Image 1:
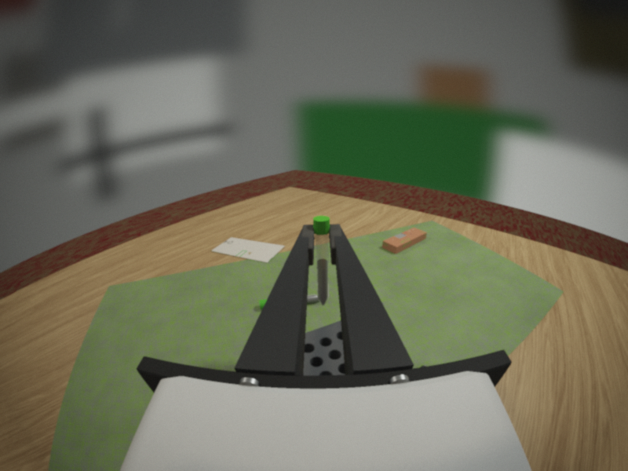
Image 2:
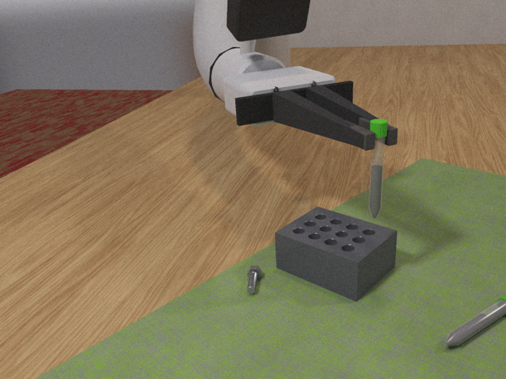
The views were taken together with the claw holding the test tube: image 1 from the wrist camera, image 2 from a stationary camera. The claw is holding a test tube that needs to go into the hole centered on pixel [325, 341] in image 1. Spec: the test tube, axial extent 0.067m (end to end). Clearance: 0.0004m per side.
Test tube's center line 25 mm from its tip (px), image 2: [376, 184]
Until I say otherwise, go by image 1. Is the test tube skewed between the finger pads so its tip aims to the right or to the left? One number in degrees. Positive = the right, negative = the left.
0
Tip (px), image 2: [374, 218]
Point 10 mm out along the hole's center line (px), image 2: [359, 227]
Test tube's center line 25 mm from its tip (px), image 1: [322, 276]
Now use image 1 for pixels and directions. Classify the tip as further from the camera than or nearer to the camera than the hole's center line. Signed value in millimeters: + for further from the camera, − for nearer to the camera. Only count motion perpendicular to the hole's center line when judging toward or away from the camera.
15.4
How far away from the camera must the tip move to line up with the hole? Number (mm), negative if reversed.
-15.4
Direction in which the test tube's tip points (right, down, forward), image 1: [0.03, 0.91, 0.41]
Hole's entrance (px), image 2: [358, 239]
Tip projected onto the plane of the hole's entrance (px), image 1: [323, 327]
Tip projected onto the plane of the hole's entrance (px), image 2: [373, 248]
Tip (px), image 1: [323, 305]
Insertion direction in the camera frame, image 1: [0.04, 0.91, 0.41]
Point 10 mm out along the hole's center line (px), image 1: [325, 332]
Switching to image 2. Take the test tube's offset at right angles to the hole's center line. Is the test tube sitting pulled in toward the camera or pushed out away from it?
Pulled in toward the camera, 11.8 mm.
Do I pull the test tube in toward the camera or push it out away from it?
Push it out away from the camera, 11.8 mm.
